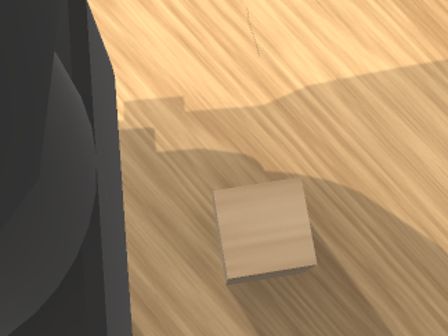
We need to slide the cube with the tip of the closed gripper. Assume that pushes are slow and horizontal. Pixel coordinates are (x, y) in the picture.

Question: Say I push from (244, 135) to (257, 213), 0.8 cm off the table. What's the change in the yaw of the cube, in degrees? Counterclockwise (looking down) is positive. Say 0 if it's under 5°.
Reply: 0
